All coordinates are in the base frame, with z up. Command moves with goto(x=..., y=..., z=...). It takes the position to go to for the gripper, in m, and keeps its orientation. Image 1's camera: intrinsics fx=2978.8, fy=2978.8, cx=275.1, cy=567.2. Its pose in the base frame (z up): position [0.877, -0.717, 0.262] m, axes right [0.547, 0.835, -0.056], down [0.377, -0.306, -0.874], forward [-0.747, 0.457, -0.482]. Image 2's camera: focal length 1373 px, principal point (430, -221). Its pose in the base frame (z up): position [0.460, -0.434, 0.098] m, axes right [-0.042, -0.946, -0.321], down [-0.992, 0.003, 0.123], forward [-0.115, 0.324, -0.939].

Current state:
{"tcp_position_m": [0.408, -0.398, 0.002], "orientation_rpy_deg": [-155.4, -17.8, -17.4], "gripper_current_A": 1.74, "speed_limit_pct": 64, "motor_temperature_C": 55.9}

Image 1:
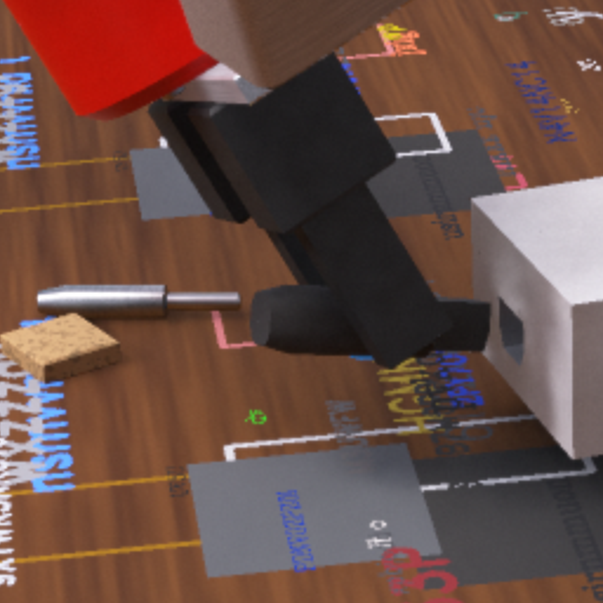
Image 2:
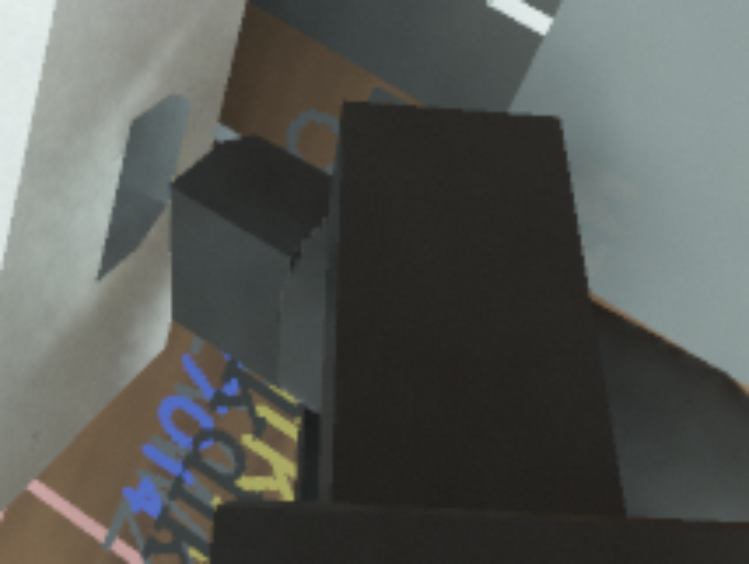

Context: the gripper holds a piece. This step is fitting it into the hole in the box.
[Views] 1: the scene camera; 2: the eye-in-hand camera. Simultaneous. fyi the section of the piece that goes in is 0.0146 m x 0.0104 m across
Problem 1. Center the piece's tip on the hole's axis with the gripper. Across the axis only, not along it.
goto(x=0.406, y=-0.397, z=-0.002)
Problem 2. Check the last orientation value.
[-155.4, -17.8, -17.4]
